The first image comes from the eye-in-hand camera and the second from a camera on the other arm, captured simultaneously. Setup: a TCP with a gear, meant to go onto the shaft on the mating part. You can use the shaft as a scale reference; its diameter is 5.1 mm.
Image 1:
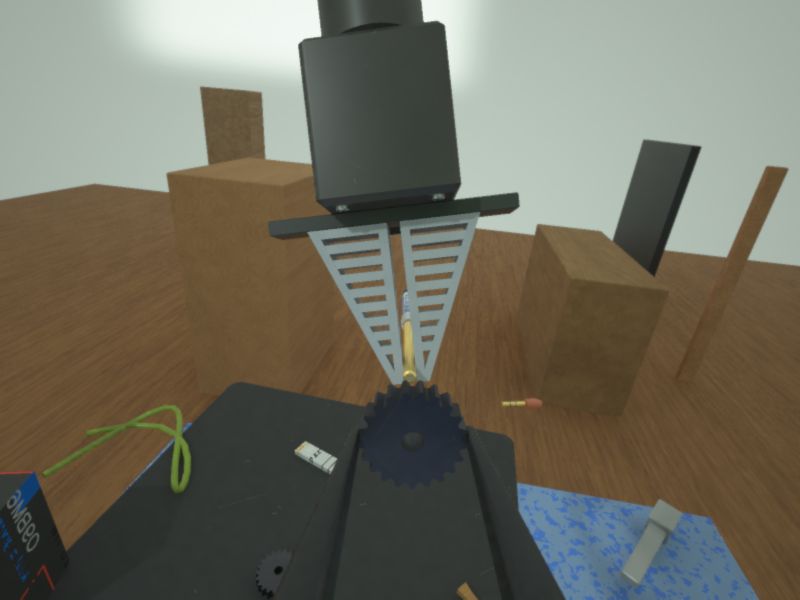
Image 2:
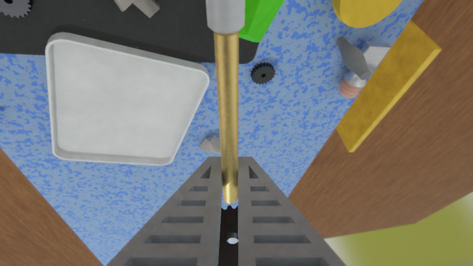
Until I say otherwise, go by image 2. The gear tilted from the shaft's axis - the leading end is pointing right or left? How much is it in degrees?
0°
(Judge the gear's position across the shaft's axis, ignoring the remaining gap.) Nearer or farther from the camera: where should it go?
nearer
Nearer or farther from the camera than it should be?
farther
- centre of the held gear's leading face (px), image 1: [412, 427]
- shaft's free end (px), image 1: [409, 377]
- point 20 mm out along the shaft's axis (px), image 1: [410, 404]
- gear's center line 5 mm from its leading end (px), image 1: [412, 436]
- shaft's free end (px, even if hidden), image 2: [230, 198]
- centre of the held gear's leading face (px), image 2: [232, 236]
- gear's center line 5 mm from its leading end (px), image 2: [232, 241]
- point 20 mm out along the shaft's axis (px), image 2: [231, 226]
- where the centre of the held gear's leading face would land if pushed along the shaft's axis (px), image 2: [231, 195]
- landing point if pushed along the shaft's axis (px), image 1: [411, 380]
